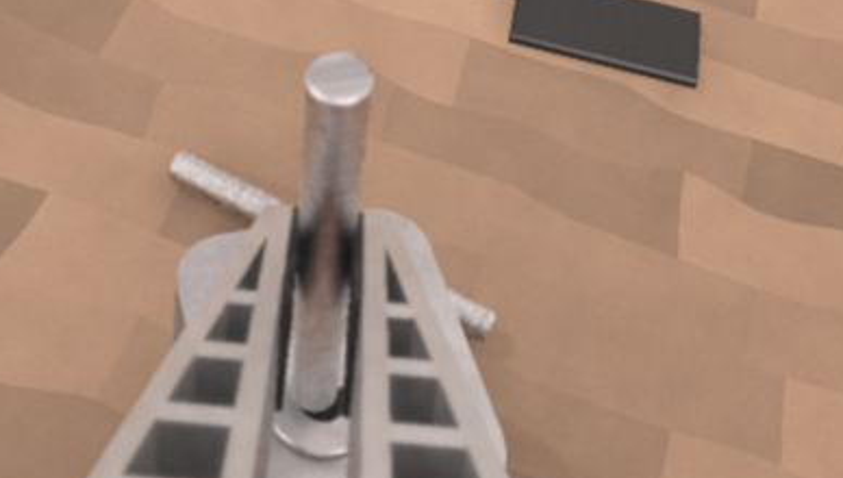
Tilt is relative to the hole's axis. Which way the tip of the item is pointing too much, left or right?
It points too much to the right.
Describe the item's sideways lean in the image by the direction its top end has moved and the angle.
Left, 5°
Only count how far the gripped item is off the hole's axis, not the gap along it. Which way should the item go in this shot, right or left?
It should go right.
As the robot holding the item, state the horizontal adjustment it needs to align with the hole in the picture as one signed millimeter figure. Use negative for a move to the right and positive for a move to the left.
-1.5 mm
